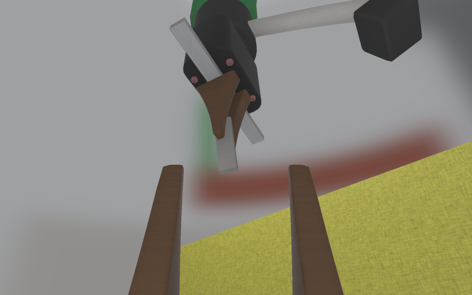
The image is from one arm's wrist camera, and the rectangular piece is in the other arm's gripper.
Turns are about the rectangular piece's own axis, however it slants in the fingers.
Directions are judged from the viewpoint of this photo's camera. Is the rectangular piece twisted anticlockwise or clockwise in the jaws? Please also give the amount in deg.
Clockwise, 14°
